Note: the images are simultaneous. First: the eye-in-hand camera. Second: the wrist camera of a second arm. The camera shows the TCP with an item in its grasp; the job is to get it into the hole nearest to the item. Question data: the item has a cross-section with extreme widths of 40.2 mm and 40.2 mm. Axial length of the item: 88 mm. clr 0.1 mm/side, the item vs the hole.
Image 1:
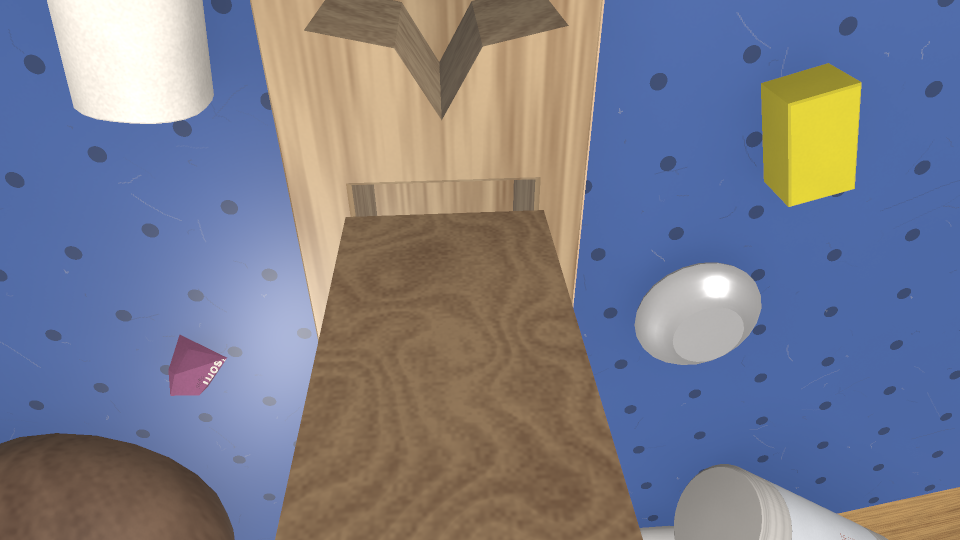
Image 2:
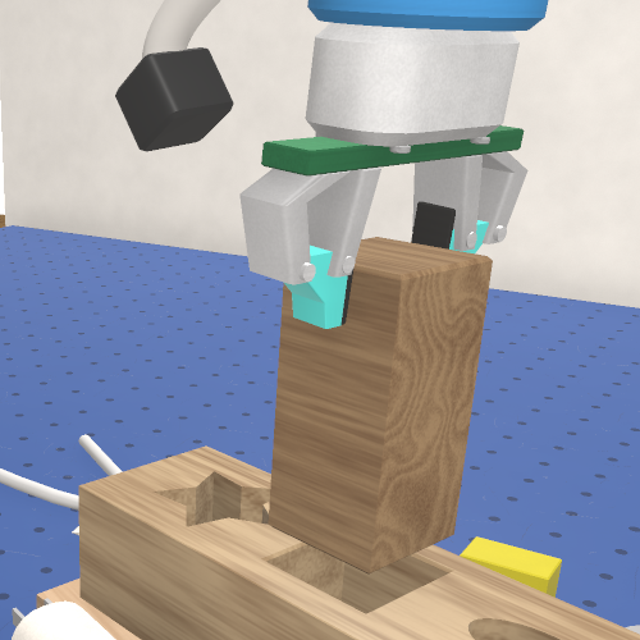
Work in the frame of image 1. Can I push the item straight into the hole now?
Yes. It's lined up and straight, so guide it straight in.
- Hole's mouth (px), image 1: (447, 261)
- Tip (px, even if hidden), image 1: (448, 289)
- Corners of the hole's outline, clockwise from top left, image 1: (351, 187), (536, 181), (528, 323), (370, 330)
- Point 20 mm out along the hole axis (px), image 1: (449, 313)
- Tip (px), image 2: (359, 532)
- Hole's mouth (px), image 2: (356, 564)
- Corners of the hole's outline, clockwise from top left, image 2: (265, 559), (348, 524), (449, 570), (365, 611)
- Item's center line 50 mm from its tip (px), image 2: (375, 381)
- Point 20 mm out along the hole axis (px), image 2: (362, 507)
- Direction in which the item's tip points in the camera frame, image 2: [0.01, 0.93, 0.38]
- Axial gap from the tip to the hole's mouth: 11 mm
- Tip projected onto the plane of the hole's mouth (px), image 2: (356, 564)
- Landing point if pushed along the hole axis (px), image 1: (447, 261)
